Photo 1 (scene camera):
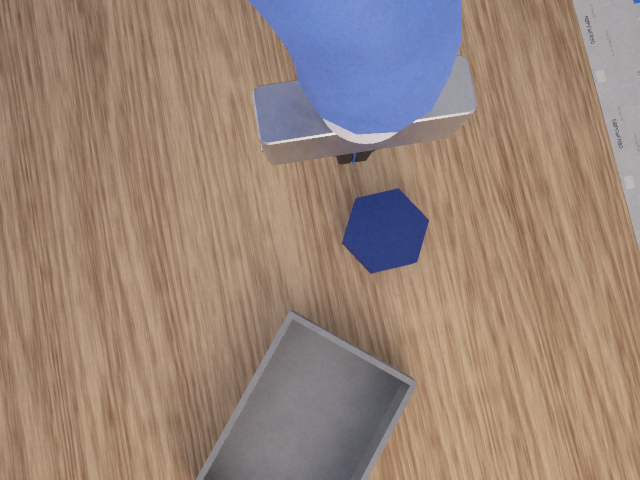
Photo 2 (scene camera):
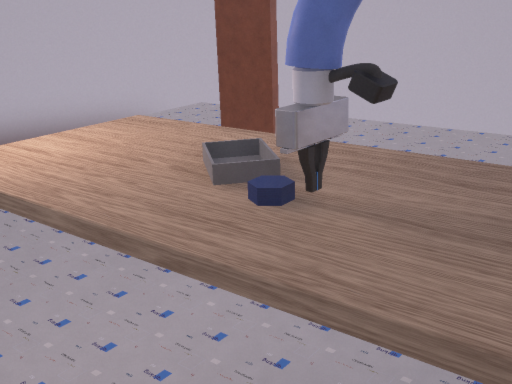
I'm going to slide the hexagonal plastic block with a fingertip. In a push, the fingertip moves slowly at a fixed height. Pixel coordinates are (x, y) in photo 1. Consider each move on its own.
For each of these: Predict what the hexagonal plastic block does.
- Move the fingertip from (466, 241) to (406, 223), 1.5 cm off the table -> It slides, and turns counterclockwise by about 20° (seen from above).
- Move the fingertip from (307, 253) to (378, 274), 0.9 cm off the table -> It slides, and turns counterclockwise by about 25° (seen from above).
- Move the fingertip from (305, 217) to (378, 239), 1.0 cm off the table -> It slides, and turns counterclockwise by about 20° (seen from above).
